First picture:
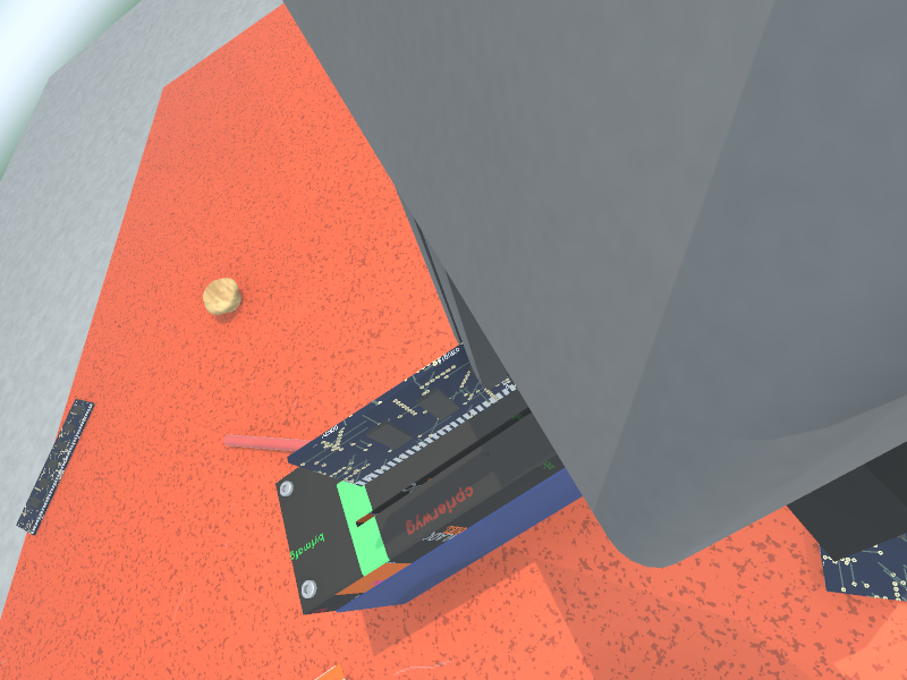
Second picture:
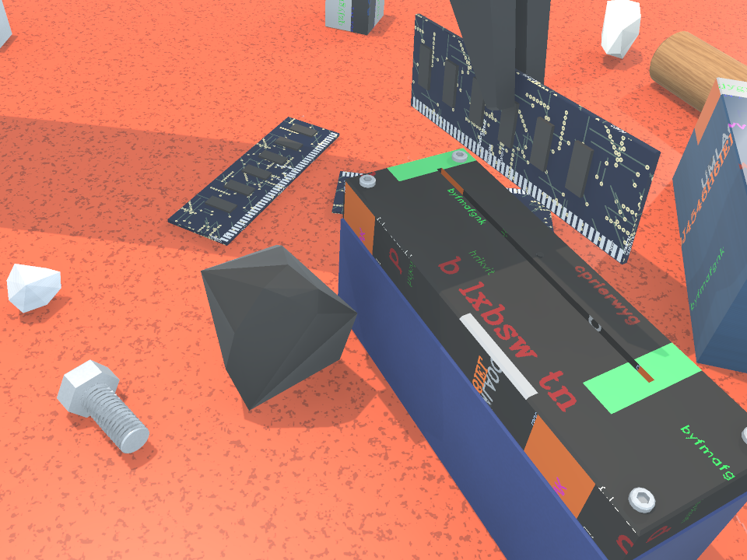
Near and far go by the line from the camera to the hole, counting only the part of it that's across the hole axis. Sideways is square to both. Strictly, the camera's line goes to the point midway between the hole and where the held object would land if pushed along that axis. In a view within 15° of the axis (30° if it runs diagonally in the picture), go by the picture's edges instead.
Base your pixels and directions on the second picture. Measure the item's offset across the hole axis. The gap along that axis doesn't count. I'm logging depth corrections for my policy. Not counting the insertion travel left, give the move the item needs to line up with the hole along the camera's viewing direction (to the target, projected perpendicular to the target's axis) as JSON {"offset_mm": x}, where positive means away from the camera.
{"offset_mm": -13.5}

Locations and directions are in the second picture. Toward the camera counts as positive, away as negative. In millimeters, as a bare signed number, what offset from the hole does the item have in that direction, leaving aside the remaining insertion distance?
-13.5

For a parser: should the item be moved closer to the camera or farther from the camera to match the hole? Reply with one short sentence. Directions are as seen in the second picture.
It should be moved closer to the camera.

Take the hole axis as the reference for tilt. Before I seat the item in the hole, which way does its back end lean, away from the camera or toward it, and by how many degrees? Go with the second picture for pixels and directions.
Away from the camera, by 4 degrees.

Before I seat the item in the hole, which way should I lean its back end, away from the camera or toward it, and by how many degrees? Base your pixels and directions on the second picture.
Toward the camera, by 4 degrees.

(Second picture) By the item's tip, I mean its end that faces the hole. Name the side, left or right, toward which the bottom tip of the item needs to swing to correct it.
left

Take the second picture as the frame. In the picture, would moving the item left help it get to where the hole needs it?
No

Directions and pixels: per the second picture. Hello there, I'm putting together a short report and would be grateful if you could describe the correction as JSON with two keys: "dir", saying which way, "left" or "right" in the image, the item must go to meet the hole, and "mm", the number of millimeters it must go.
{"dir": "right", "mm": 13.9}

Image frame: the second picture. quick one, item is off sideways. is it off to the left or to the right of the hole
to the left
